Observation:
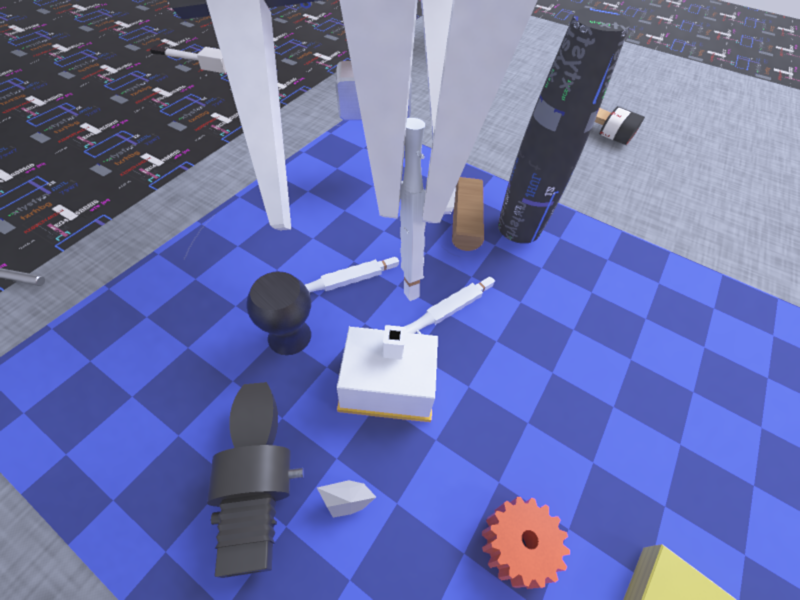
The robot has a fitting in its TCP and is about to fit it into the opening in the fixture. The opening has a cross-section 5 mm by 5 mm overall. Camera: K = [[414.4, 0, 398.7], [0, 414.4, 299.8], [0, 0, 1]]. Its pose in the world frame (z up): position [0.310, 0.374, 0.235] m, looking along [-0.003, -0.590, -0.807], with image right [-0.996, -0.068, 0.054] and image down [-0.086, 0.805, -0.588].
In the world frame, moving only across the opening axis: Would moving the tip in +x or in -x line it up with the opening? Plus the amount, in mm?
+x, 5.4 mm
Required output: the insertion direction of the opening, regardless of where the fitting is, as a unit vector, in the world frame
[0.00, 0.00, -1.00]
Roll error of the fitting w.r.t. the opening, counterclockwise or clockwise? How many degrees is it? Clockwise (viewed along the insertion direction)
Unclear from this view: somewhere between 14° counterclockwise and 43° counterclockwise. I'd look again from closer, or from another side.
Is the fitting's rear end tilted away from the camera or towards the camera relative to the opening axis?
Away
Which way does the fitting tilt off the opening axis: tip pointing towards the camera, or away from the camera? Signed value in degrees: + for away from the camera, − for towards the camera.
-7
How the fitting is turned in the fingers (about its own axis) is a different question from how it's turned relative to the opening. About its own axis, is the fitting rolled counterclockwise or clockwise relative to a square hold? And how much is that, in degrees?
Can't tell exactly from this view: probably between 18° counterclockwise and 47° counterclockwise. I'd look again from closer, or from another side.
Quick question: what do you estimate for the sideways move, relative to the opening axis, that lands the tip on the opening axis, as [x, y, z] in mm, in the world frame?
[5.4, -0.4, 0.0]
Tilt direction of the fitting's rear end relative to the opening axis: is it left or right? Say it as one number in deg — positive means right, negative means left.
-5
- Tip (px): (411, 297)
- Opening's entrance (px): (394, 335)
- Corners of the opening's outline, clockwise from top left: (389, 329), (400, 331), (399, 340), (388, 339)
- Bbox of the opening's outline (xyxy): [388, 329, 400, 340]
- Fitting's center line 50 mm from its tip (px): (412, 184)
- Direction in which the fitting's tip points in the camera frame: [0.01, 0.69, 0.73]
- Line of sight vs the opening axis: 31°
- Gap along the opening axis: 30.0 mm
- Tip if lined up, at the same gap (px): (398, 295)
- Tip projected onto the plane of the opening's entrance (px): (406, 336)
